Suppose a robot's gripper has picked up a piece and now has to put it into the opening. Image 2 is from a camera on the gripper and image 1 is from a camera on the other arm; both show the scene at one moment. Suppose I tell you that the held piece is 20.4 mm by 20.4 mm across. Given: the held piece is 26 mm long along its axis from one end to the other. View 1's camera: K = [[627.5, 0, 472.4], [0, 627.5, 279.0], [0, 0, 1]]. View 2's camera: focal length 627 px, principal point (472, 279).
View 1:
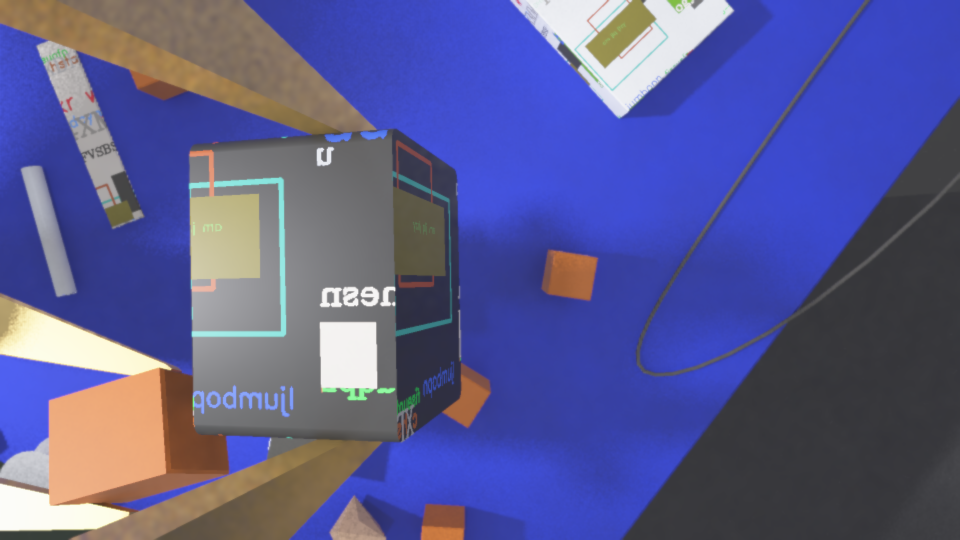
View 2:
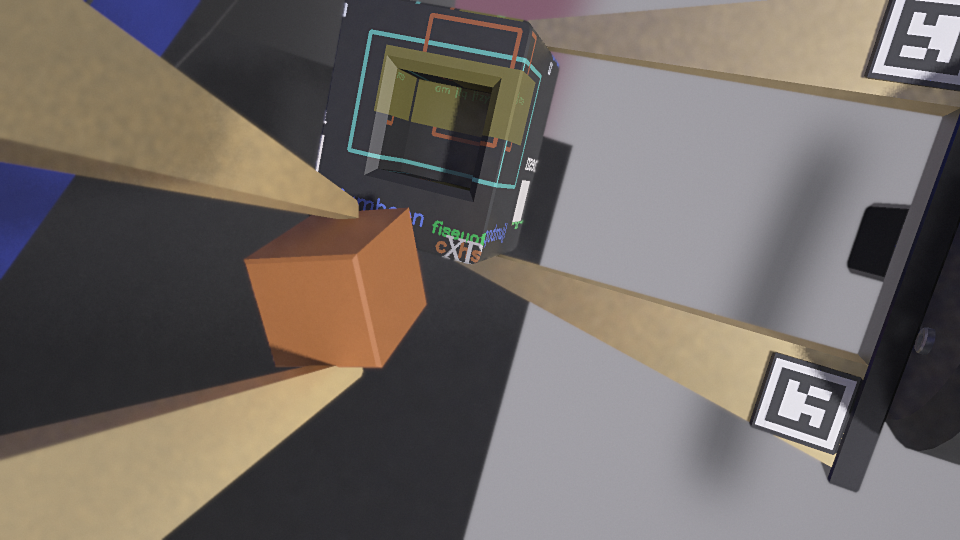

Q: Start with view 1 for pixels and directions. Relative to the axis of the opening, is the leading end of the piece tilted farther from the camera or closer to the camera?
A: farther

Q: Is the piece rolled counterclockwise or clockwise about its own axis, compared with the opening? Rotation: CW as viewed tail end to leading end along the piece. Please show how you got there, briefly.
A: Across its leading end, its midline runs from (194, 377) to (202, 469)
Matched to the opening, that would run from (186, 377) to (210, 468)
So it's rolled about 17° counterclockwise
Answer: counterclockwise

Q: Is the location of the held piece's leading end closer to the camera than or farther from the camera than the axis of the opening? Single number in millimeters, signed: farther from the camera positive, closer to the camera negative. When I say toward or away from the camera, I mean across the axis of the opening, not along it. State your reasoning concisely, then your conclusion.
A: View 1: leading end at (198, 422), opening at (246, 284)
View 2: leading end at (371, 258), opening at (430, 128)
Let g be the gap along the axis, d the offset away from view 1's camera, and s the offset downward in view 1
s ≈ 27.6 mm
In view 1 it looks 9.7 mm out along the axis: 0.84 g - 0.54 d + 0.07 s = 9.7
In view 2 it looks 4.0 mm out along the axis: 0.36 g + 0.91 d - 0.19 s = 4.0
Solving: g = 12.6 mm, d = 5.2 mm
Answer: 5.2

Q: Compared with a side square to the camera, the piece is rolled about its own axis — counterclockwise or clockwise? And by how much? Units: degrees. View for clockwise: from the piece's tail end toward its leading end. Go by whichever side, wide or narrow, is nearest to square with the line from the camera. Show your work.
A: Across its leading end, its midline runs from (194, 377) to (202, 469)
Square to the camera, that would run from (187, 376) to (209, 468)
So it's rolled about 15° counterclockwise
Answer: counterclockwise, 15°

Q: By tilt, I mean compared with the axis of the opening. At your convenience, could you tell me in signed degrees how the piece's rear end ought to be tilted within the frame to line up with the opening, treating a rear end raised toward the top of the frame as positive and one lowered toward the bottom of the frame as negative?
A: +16°

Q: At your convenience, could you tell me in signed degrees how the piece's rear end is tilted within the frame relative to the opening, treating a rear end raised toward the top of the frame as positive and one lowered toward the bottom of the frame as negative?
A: -16°

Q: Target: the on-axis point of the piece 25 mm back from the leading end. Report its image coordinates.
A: (91, 453)

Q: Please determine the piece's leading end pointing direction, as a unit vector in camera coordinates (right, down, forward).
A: [0.95, -0.29, -0.12]

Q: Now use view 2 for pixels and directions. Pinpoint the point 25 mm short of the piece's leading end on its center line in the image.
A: (314, 313)

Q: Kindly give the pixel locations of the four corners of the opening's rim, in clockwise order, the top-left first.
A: (393, 66), (490, 85), (466, 190), (373, 168)

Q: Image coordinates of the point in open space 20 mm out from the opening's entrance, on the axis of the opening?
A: (392, 116)

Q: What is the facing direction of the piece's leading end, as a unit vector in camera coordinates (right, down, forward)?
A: [0.24, -0.40, 0.89]

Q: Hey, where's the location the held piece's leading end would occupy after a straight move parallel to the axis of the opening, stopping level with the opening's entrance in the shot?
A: (396, 253)

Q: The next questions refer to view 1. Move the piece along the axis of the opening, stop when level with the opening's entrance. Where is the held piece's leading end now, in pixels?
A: (253, 424)

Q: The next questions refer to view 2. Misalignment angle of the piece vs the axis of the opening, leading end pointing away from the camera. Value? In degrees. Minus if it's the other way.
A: 2

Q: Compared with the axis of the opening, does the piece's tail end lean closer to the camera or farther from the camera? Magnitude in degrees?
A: closer, 2°
